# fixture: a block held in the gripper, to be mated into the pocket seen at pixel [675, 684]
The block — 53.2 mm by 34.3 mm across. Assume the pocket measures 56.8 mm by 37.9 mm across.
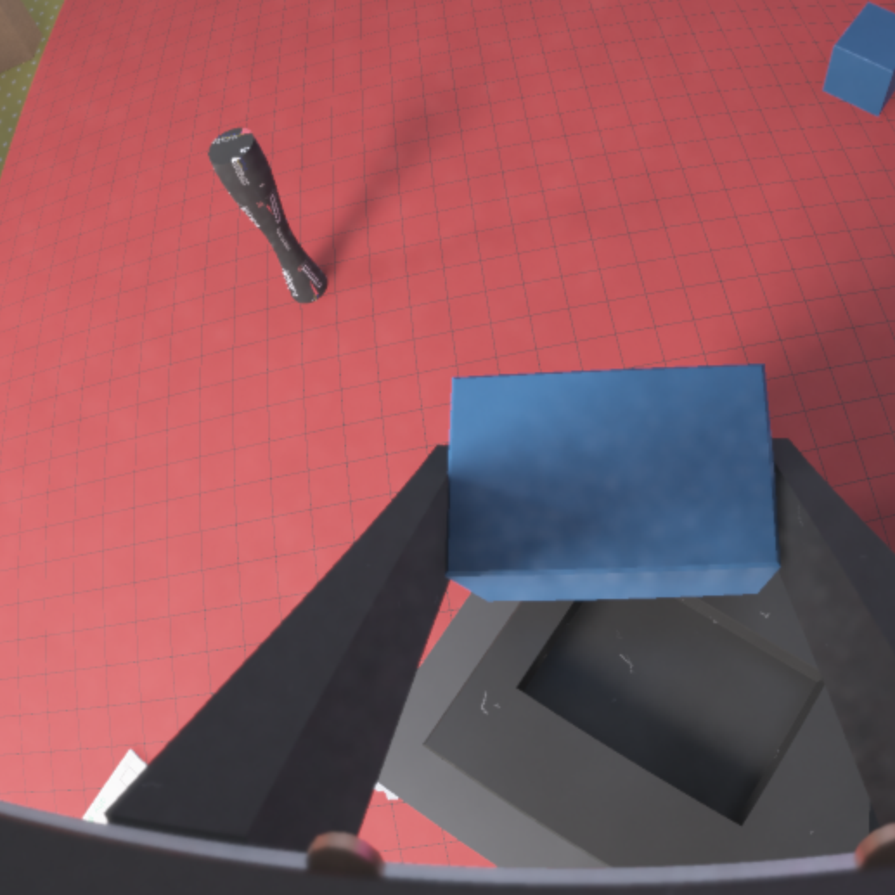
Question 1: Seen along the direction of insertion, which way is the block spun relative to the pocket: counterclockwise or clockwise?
It's spun counterclockwise.
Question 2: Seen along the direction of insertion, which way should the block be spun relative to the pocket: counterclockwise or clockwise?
It should be spun clockwise.
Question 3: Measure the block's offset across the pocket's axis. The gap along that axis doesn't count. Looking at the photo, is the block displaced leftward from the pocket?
Yes
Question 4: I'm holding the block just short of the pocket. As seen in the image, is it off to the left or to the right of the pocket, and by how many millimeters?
To the left, 11.7 mm
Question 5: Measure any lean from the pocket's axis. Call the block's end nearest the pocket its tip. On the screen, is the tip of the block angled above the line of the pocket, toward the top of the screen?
Yes
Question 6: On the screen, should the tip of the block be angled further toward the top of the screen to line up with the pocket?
No
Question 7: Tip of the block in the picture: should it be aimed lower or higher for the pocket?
lower
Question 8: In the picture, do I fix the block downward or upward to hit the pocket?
Fix it downward in the picture.
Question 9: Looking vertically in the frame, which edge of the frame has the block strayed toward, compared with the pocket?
The top edge
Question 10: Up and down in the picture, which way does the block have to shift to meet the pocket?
Down
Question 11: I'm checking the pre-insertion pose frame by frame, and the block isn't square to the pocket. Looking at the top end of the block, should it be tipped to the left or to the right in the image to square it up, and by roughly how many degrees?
To the right, about 3°
